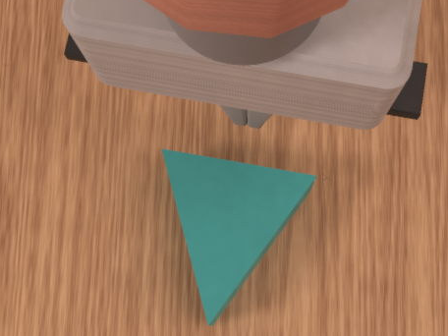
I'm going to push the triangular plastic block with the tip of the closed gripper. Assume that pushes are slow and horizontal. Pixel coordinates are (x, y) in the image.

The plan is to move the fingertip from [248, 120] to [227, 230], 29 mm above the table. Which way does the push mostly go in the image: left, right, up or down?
down

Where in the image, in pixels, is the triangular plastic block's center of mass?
[230, 221]

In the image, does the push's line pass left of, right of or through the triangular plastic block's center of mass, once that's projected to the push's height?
Through it

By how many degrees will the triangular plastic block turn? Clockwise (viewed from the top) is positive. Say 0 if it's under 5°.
0
